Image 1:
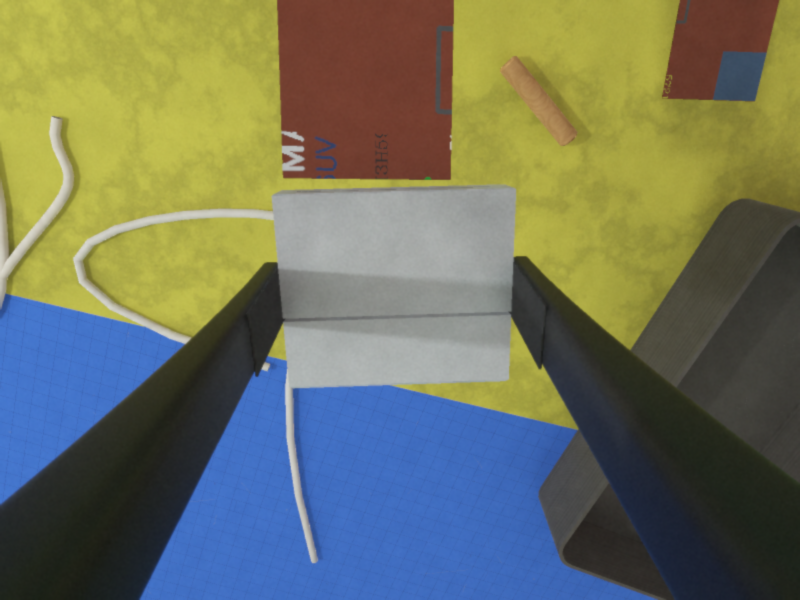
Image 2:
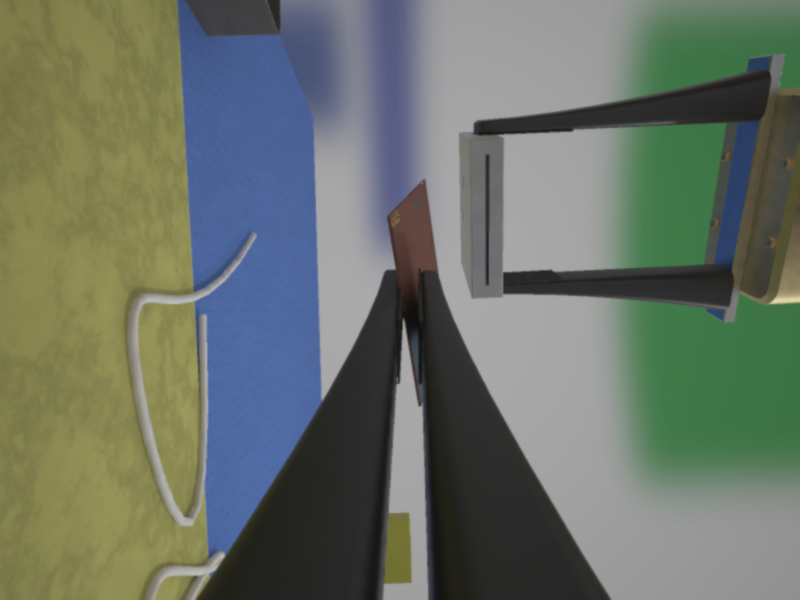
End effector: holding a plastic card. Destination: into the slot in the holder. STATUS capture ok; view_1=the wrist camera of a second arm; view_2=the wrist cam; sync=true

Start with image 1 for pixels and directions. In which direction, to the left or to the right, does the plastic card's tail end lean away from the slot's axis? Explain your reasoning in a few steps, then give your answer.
Tip at (368, 179)
50 mm back along its center line: (367, 12)
If it were straight, that would be at (361, 6)
The difference has a component of 5.1 px to the right
At about 3.33 px/mm, that's 5.1 / 3.33 = 1.5 mm
Its tail end leans asin(1.5 / 50) = 2° that way, so its tip points to the left
Answer: Right
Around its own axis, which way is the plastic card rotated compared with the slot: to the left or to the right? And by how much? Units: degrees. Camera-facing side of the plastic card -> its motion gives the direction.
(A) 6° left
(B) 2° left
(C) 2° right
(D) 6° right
D
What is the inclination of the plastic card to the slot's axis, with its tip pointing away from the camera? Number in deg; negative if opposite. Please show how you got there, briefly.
If it were straight, the plastic card would be seen about 86° from end-on
It's seen about 93° from end-on
Its tail end leans 93 - 86 = 7° further from the camera, so its tip points nearer to the camera
Answer: -7
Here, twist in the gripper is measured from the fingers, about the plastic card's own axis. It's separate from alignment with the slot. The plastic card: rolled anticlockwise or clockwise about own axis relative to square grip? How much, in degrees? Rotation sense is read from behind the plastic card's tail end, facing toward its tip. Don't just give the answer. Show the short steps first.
Across its tip, its midline runs from (287, 178) to (446, 180)
Square in the fingers, that would run from (289, 179) to (448, 179)
So it's rolled about 10° anticlockwise
Answer: Anticlockwise, 10°
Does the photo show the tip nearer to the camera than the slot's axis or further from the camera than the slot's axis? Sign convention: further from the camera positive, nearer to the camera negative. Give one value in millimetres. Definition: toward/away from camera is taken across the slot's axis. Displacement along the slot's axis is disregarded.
22.5
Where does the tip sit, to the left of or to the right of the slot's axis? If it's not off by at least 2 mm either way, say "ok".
Left
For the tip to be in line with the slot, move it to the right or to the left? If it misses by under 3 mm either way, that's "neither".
Right
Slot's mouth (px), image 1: (394, 189)
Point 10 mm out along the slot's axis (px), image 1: (393, 152)
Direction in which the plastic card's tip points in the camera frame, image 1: [0.00, 0.99, 0.17]
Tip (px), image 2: (433, 244)
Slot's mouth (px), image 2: (487, 222)
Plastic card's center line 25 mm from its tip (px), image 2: (427, 259)
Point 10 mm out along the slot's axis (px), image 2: (490, 228)
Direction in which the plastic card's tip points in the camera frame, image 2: [0.15, -0.32, 0.94]
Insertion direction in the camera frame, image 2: [0.02, -0.35, 0.94]
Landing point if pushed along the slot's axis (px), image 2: (433, 243)
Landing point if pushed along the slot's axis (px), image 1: (368, 183)
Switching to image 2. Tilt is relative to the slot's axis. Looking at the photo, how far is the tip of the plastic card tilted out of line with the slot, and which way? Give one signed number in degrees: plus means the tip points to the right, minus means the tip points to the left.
7°
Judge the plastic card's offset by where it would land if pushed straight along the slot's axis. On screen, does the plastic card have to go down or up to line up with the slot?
Up
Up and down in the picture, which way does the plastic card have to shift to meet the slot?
Up
